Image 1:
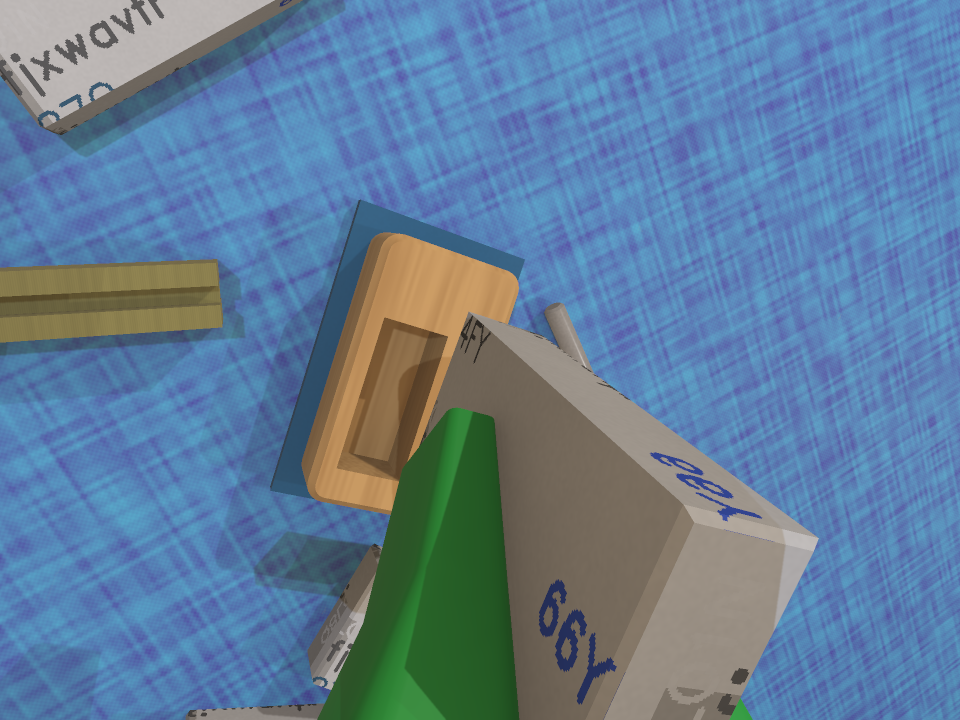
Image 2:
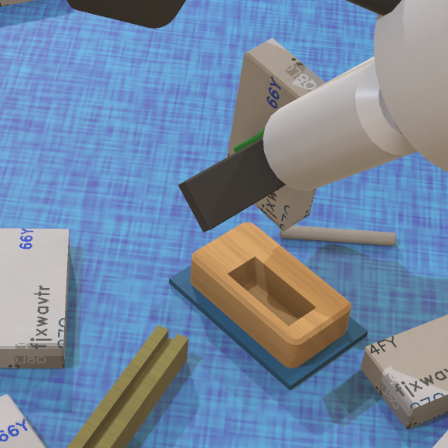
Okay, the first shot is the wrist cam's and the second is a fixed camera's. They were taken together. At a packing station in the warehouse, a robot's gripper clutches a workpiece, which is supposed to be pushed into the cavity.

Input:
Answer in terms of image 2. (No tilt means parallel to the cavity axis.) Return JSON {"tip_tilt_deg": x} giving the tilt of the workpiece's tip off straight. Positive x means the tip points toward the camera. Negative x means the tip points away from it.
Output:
{"tip_tilt_deg": -6}
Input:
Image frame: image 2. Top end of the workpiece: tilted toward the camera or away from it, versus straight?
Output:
Toward
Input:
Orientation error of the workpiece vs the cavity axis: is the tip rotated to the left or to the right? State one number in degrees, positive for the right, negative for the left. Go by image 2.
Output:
-3
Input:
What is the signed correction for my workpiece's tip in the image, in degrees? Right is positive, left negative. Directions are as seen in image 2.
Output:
3°
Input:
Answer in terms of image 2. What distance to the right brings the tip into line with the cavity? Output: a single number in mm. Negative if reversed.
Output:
7.0
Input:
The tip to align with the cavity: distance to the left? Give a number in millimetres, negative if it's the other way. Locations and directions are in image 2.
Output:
-7.0
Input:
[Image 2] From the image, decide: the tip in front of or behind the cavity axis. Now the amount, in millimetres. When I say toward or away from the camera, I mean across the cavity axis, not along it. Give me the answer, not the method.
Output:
behind, 6.7 mm
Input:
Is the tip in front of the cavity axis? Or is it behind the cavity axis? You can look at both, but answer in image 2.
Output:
behind
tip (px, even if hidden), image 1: [469, 416]
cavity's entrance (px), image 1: [392, 401]
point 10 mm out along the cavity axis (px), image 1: [402, 413]
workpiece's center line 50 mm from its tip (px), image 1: [585, 586]
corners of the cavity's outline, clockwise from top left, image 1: [384, 317], [448, 336], [400, 481], [336, 468]
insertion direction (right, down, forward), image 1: [-0.33, -0.19, 0.92]
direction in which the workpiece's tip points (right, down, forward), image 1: [-0.26, -0.28, 0.92]
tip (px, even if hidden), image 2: [265, 196]
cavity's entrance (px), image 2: [271, 290]
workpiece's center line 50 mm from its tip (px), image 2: [284, 107]
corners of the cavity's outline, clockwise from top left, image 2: [227, 273], [254, 256], [316, 307], [288, 326]
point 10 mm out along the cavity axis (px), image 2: [273, 274]
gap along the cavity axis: 46.2 mm
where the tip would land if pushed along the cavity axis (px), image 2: [256, 276]
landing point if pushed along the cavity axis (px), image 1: [406, 363]
